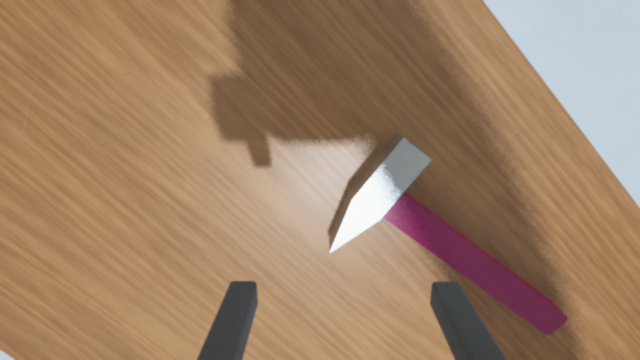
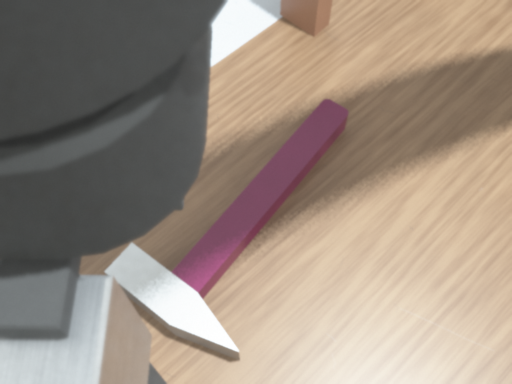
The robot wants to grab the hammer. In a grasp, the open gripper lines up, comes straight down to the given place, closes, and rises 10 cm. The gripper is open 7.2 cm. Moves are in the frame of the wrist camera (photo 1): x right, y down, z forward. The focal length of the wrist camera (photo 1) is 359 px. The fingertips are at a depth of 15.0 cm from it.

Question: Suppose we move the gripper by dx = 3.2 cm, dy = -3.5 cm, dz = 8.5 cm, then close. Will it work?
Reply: Yes

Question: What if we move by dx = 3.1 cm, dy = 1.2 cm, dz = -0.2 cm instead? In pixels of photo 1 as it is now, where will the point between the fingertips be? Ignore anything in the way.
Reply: (419, 323)

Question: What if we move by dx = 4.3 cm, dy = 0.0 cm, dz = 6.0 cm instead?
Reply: (411, 261)

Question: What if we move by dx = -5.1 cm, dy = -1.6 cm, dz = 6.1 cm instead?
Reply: (250, 234)
